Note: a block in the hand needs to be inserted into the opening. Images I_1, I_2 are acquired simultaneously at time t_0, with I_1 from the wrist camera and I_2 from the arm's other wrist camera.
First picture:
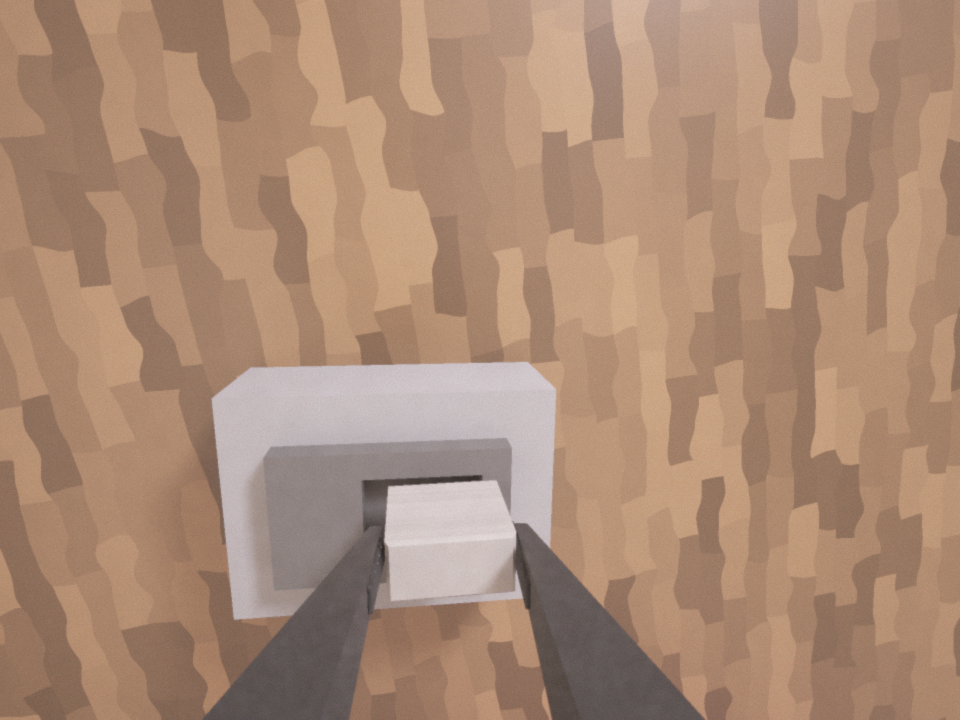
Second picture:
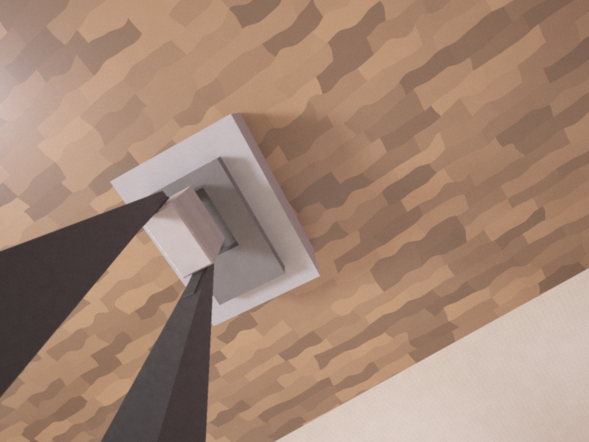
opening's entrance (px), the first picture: (423, 509)
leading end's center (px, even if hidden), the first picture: (443, 507)
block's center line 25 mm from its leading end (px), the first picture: (450, 557)
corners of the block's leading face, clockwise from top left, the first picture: (391, 488), (492, 482), (492, 526), (393, 533)
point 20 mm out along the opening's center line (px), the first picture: (425, 547)
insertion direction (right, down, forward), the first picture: [-0.12, -0.21, 0.97]
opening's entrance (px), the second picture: (204, 225)
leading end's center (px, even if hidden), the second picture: (195, 218)
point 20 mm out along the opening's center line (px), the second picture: (195, 241)
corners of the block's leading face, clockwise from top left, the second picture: (166, 200), (190, 187), (222, 236), (199, 248)
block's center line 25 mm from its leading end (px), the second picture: (180, 238)
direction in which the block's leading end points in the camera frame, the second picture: [-0.03, -0.33, 0.94]
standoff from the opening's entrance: 2.1 mm
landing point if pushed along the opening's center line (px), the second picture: (196, 217)
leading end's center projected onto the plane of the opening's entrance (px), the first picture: (442, 504)

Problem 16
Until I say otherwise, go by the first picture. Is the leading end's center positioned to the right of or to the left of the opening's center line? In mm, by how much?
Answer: right, 5.6 mm

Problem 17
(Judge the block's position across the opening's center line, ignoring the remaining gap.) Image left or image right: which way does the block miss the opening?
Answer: Image right

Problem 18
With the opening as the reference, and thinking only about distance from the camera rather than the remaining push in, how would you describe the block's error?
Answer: Closer to the camera than the target

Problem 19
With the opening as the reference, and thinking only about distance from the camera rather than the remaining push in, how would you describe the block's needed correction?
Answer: Further from the camera

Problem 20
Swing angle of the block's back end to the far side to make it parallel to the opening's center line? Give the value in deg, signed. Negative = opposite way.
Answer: 0

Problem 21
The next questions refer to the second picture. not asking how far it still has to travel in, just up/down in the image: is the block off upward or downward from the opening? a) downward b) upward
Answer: b

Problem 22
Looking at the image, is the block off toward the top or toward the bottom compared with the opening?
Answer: It's off toward the top of the image.
